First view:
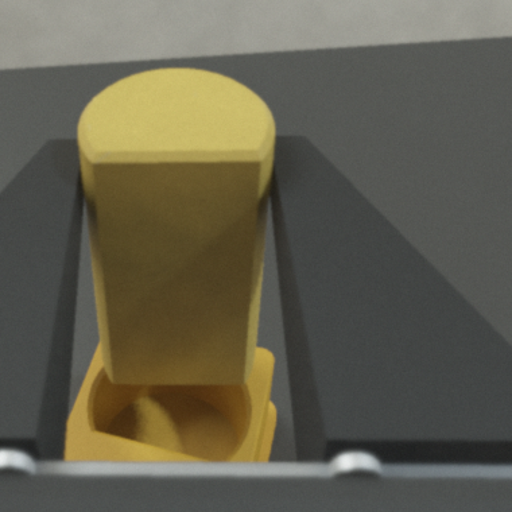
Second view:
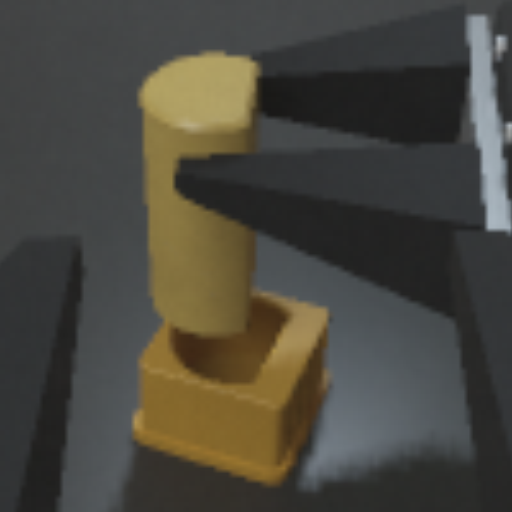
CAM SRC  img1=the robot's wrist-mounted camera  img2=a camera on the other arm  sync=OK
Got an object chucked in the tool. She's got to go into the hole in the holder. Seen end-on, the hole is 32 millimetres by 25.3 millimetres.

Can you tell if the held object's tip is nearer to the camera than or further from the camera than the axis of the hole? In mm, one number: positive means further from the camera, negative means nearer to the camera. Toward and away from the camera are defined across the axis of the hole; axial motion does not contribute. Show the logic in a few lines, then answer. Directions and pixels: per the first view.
The first view: tip at (177, 350), hole at (169, 404)
The second view: tip at (215, 296), hole at (236, 336)
Let g be the gap along the axis, d the offset away from the first view's camera, and s the offset to the right in the first view
s ≈ 2.0 mm
In the first view it looks 10.4 mm out along the axis: 0.52 g + 0.85 d - 0.01 s = 10.4
In the second view it looks 9.4 mm out along the axis: 0.74 g + 0.04 d + 0.68 s = 9.4
Solving: g = 10.6 mm, d = 5.8 mm
So: 5.8
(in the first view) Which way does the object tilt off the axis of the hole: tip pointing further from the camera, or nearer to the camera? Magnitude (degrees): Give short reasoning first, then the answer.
If it were straight, the object would be seen about 35° from end-on
It's seen about 37° from end-on
Its top leans 37 - 35 = 2° further from the camera, so its tip points nearer to the camera
So: Nearer, 2°
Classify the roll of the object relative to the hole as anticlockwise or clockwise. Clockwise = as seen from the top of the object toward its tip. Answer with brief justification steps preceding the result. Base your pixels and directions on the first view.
Across its tip, its midline runs from (108, 350) to (248, 350)
Matched to the hole, that would run from (111, 335) to (247, 366)
So it's rolled about 15° anticlockwise
So: Anticlockwise
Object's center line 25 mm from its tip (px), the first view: (177, 267)
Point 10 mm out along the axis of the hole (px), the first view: (168, 376)
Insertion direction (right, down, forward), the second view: [-0.01, 0.77, 0.64]
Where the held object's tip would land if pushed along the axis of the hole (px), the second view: (214, 328)
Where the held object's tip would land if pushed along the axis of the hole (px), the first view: (178, 380)
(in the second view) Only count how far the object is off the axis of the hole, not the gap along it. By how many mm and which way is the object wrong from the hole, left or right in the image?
5.5 mm left
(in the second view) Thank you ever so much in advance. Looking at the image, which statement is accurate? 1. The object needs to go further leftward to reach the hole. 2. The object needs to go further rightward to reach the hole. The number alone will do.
2
